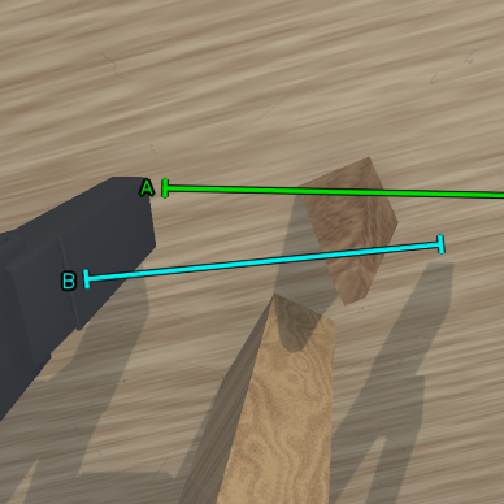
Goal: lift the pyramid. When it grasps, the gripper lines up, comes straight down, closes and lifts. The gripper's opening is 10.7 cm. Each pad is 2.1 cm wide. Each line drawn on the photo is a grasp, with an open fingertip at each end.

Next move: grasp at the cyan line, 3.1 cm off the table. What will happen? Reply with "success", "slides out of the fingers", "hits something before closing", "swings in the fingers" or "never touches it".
success
